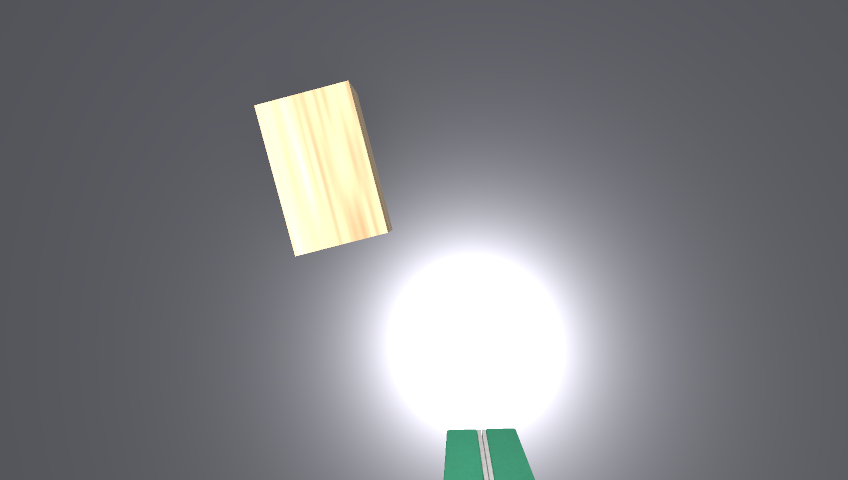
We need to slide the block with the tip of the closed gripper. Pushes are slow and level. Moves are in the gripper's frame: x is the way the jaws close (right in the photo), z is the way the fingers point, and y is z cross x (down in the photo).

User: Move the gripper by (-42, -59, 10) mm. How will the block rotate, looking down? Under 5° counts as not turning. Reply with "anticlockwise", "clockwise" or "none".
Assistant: clockwise
